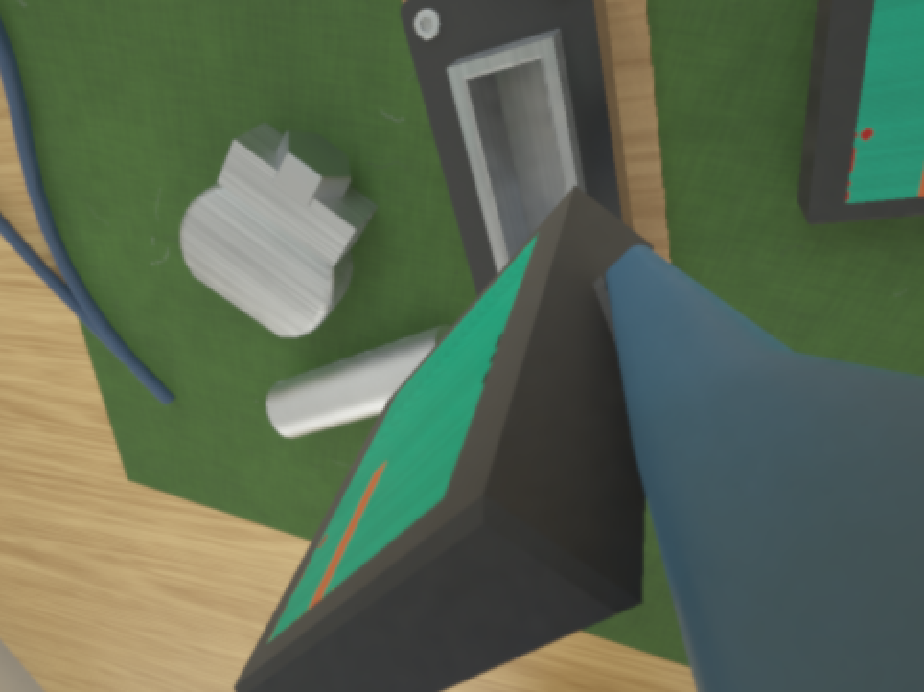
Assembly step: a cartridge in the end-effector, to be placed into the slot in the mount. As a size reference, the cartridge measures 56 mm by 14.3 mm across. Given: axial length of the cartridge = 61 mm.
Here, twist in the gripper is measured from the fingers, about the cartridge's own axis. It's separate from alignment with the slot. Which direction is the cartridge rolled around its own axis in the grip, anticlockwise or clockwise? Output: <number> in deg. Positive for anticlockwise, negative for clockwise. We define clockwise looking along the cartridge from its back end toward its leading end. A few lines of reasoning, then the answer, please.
Across its leading end, its midline runs from (471, 312) to (526, 352)
Square in the fingers, that would run from (471, 311) to (526, 353)
So it's rolled about 2° anticlockwise
Final answer: +2
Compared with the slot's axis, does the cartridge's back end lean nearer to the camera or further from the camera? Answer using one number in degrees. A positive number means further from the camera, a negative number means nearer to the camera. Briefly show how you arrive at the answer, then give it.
Leading end at (499, 332)
50 mm back along its center line: (409, 577)
If it were straight, that would be at (408, 572)
The difference has a component of 4.9 px further from the camera
At about 5.12 px/mm, that's 4.9 / 5.12 = 1.0 mm
Its back end leans asin(1.0 / 50) = 1° that way, so its leading end points nearer to the camera
Final answer: +1
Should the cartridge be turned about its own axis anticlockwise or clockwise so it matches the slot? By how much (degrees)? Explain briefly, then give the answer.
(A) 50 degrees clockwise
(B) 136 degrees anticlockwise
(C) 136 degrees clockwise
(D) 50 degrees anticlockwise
Across its leading end, its midline runs from (471, 312) to (526, 352)
Matched to the slot, that would run from (466, 335) to (533, 329)
So it's rolled about 50° clockwise
Final answer: D
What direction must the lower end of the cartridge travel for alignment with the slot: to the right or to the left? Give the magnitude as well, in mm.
3.4 mm left
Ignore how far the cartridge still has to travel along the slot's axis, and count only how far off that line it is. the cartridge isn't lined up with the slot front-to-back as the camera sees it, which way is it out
back, away from the camera
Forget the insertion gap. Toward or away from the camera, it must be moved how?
Toward the camera
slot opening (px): (530, 208)
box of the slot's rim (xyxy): [464, 59, 585, 324]
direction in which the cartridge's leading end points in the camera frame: [0.31, -0.59, 0.75]
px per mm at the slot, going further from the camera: 4.5
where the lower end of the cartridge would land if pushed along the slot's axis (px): (535, 237)
